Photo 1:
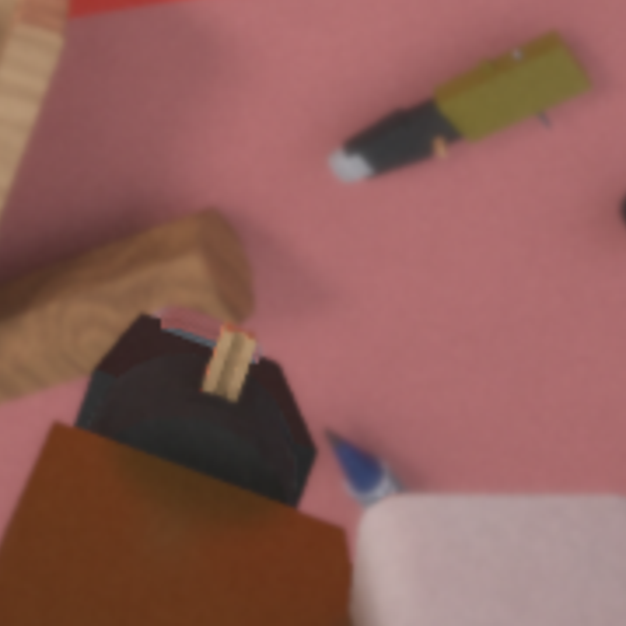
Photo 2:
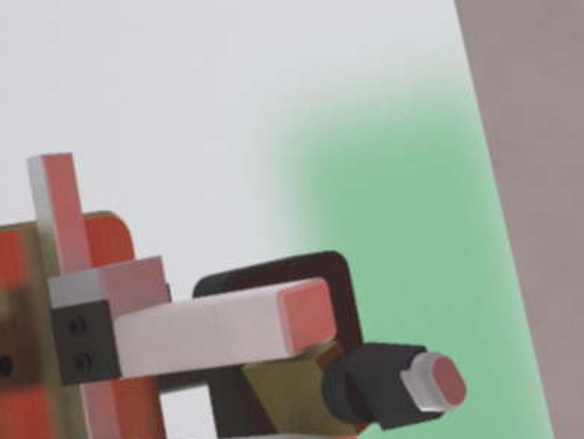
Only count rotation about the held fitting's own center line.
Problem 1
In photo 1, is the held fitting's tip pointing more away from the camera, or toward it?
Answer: away
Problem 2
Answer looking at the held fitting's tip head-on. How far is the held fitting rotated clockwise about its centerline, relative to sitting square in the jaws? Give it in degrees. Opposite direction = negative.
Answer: -19
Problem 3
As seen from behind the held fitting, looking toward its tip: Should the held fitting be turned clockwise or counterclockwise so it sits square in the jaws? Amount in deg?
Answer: counterclockwise, 19 degrees
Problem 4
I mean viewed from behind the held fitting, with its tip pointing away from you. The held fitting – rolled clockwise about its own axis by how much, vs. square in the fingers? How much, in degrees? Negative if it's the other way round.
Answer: 19
